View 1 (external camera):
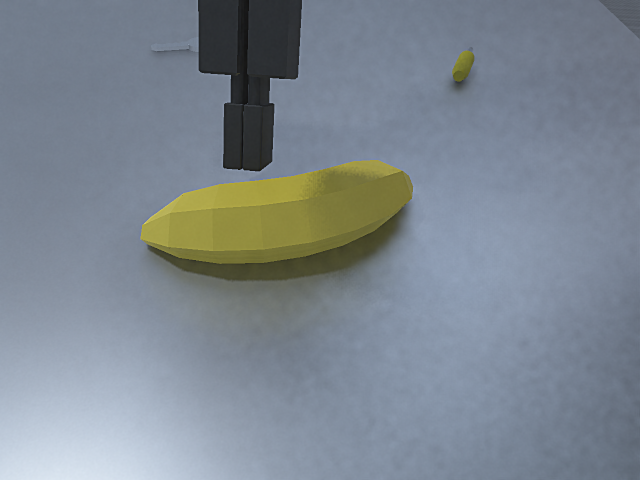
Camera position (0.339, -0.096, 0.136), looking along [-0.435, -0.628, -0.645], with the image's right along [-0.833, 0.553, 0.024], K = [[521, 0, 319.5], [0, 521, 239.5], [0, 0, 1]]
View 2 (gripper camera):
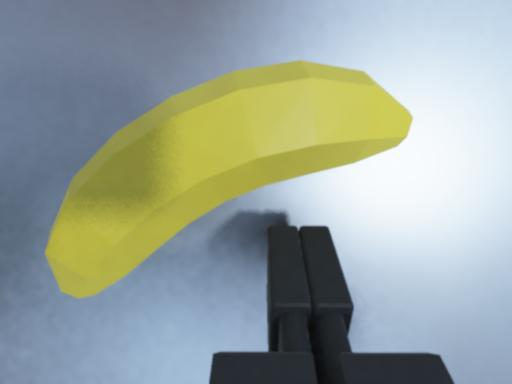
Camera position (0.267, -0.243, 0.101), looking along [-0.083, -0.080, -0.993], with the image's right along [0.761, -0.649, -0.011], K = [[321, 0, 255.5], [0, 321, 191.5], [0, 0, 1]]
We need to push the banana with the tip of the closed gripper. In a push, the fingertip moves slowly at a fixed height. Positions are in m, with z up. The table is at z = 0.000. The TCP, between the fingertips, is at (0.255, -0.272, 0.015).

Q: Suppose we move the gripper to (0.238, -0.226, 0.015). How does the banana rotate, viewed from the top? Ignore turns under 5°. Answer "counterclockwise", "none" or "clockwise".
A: clockwise
